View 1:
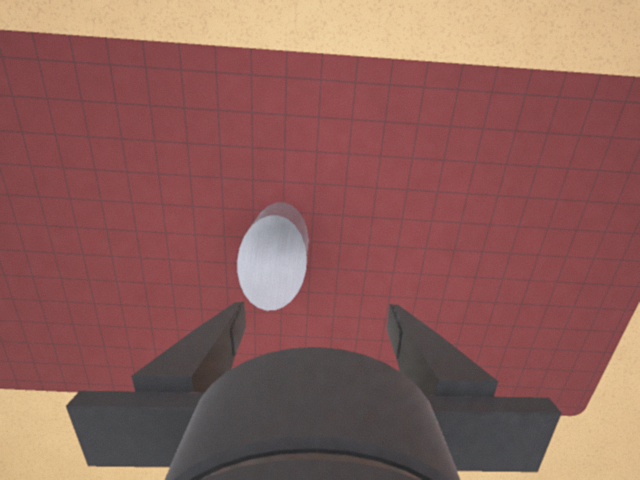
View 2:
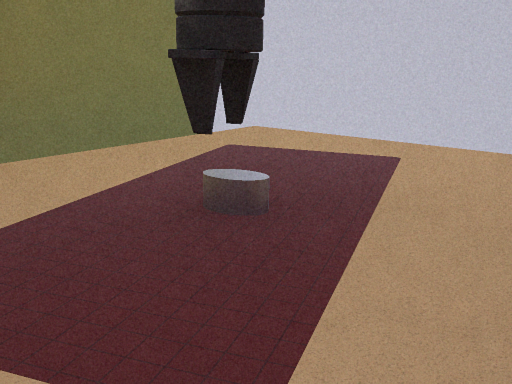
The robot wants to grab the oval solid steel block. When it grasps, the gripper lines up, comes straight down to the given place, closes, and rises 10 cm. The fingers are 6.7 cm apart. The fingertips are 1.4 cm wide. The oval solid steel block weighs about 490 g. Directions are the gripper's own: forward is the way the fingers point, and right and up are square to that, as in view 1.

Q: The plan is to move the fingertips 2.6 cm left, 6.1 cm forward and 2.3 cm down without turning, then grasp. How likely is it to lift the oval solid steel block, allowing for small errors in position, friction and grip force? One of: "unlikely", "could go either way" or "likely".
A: could go either way
